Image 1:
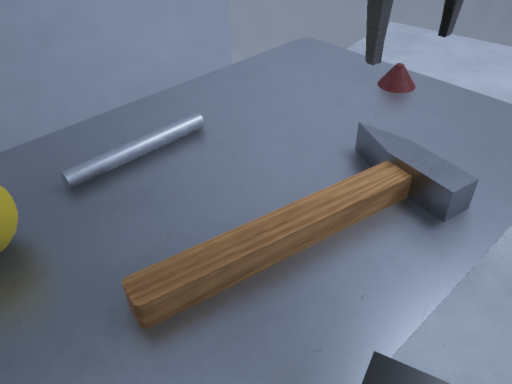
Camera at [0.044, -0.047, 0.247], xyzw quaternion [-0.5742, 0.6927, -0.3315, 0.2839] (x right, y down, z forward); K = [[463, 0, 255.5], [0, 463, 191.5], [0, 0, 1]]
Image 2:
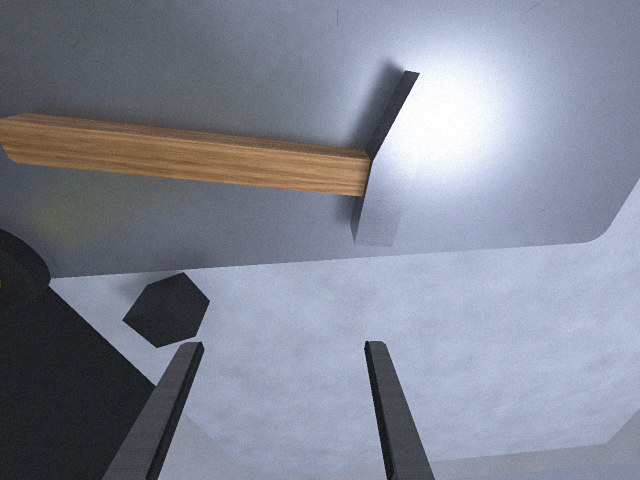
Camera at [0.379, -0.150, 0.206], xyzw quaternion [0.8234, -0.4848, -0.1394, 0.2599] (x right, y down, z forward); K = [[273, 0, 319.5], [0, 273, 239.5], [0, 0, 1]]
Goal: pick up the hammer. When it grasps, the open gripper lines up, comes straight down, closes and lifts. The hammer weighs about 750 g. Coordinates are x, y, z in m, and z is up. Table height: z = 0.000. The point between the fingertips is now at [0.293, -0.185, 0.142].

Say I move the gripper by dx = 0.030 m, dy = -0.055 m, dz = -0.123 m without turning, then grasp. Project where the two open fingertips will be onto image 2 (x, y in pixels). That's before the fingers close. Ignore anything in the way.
[341, 200] and [420, 201]

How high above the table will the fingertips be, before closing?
0.019 m

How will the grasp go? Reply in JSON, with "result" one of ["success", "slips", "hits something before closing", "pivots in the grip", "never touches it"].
{"result": "success"}
